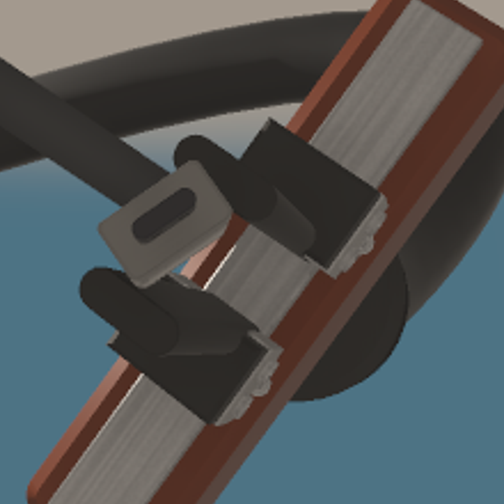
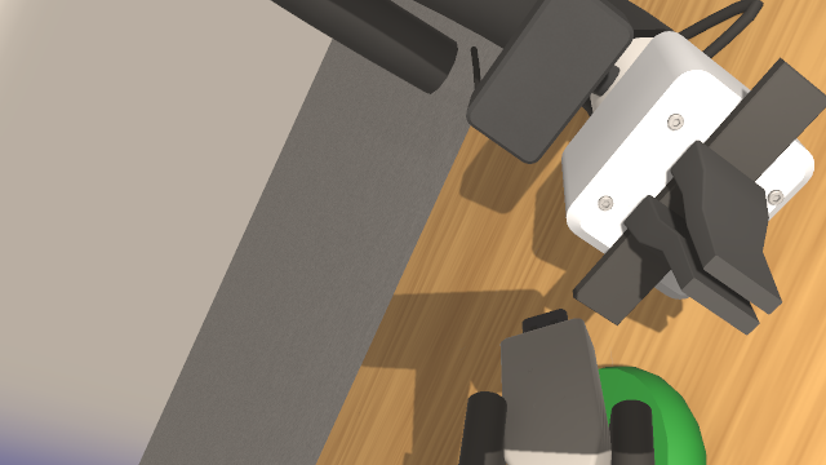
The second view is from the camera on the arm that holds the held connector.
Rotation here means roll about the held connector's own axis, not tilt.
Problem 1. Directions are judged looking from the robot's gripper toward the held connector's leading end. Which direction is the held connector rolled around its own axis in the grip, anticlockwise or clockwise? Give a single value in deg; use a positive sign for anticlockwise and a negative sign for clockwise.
19

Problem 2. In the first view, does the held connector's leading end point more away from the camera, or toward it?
toward
